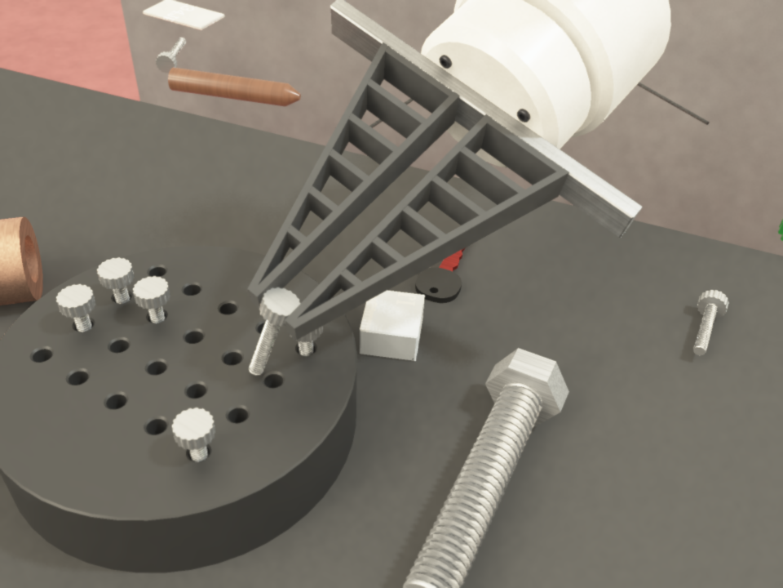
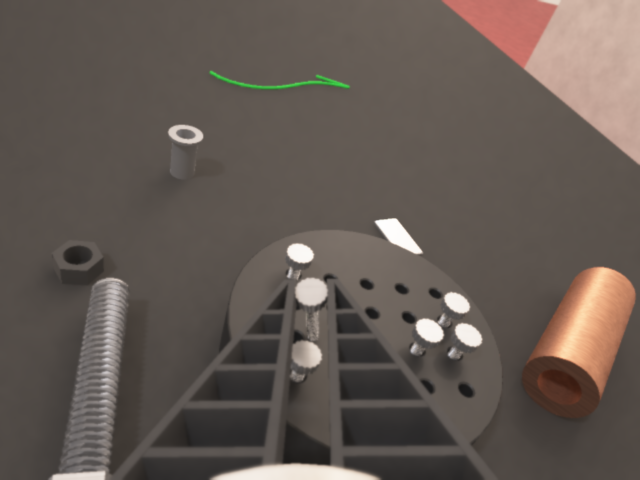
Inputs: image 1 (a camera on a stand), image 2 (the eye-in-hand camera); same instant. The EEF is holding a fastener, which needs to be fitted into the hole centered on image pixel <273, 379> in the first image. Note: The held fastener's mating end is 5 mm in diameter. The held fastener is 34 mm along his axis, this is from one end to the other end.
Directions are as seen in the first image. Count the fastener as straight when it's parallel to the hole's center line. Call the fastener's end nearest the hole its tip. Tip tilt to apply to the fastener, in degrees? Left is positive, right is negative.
-18°

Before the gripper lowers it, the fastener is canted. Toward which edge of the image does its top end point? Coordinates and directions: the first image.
Right

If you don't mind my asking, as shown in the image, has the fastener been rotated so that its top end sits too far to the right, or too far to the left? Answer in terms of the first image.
Its top end sits 18° too far to the right.

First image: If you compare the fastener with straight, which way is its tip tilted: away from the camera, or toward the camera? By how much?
Away from the camera, 5 degrees

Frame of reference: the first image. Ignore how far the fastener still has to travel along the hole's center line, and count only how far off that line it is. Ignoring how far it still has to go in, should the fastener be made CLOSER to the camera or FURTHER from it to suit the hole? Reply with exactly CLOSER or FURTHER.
CLOSER

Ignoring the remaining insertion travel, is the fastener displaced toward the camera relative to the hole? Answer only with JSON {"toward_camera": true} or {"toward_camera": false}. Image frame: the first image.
{"toward_camera": false}

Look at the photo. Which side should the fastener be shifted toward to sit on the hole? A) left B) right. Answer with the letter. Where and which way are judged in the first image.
B

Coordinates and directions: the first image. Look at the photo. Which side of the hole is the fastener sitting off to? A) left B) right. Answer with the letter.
A
